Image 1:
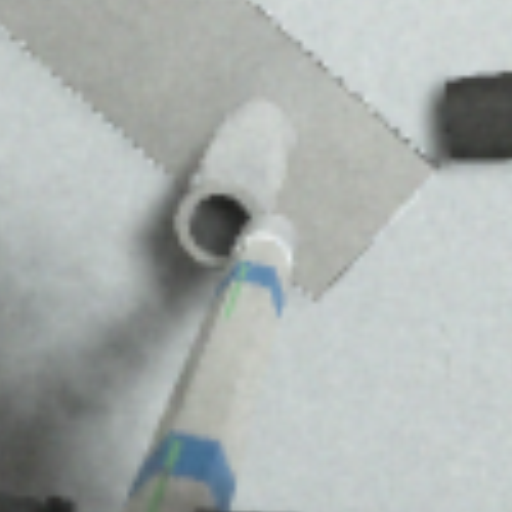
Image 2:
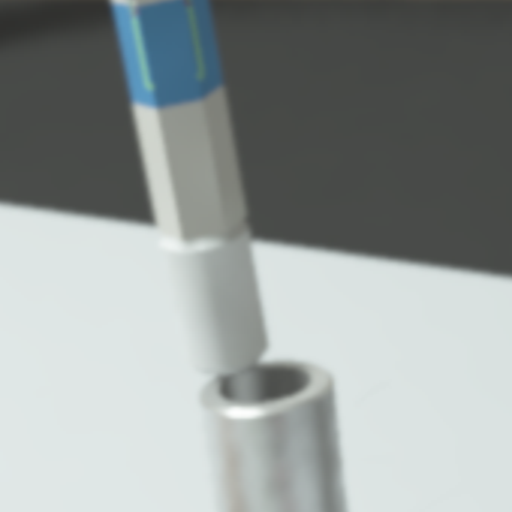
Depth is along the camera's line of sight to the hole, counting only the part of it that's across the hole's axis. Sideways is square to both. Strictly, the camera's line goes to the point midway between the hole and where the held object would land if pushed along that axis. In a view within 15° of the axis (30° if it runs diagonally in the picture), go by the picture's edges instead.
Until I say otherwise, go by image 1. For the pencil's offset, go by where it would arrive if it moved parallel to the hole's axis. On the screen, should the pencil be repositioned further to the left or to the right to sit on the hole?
It should be repositioned further to the left.
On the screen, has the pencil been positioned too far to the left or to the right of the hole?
It has been positioned too far to the right.
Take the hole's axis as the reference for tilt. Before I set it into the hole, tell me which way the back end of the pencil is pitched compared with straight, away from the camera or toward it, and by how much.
Toward the camera by 3.2°
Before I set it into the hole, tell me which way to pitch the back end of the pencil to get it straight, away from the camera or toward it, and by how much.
Away from the camera by 3.2°
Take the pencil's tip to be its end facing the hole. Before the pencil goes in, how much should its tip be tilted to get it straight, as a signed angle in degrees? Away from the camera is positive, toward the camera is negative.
-3.2°
